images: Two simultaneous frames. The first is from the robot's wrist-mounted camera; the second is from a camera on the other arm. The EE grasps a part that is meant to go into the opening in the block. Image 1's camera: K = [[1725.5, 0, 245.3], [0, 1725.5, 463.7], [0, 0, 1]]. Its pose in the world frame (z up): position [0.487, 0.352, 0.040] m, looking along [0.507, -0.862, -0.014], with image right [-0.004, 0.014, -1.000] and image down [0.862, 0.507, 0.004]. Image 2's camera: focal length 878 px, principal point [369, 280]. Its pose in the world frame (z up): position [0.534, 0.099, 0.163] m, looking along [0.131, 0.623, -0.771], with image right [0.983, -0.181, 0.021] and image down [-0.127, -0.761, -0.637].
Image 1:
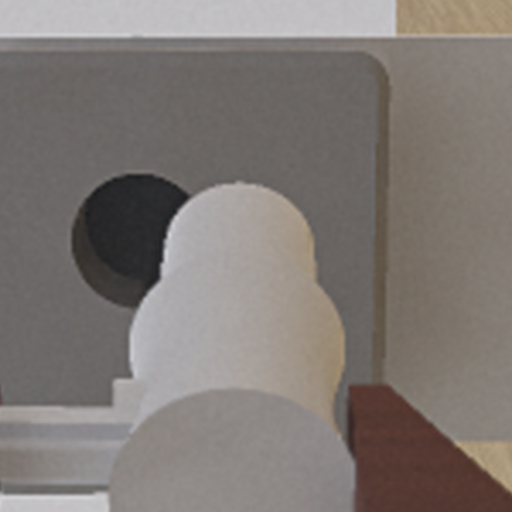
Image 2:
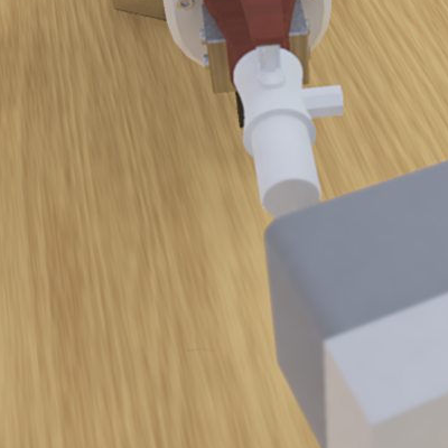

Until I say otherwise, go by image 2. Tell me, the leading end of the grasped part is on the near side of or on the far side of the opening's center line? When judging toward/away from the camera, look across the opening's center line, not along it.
Far side

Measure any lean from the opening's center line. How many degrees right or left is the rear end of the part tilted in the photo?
14.9° right.
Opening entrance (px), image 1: [139, 241]
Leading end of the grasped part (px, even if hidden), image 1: [239, 251]
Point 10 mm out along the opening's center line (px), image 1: [134, 255]
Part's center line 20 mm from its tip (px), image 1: [237, 361]
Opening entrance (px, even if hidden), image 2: [361, 253]
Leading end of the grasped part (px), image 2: [291, 199]
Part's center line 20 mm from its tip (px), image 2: [278, 132]
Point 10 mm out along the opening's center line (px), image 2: [336, 216]
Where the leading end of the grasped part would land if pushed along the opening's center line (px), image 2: [348, 291]
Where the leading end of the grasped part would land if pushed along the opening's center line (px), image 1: [236, 215]
